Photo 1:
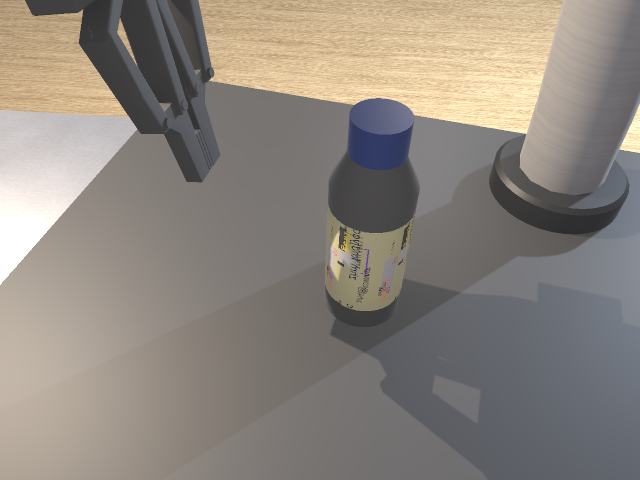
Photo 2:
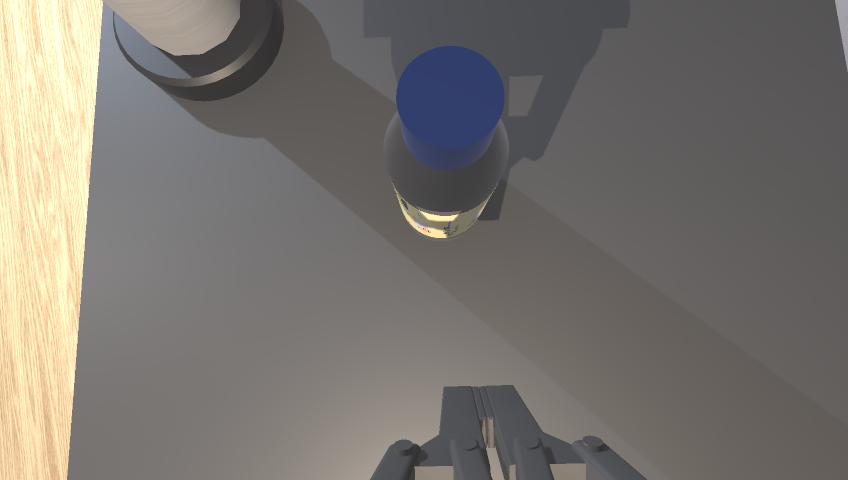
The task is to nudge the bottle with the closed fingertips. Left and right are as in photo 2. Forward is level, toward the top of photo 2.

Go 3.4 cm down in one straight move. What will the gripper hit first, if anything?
Nothing
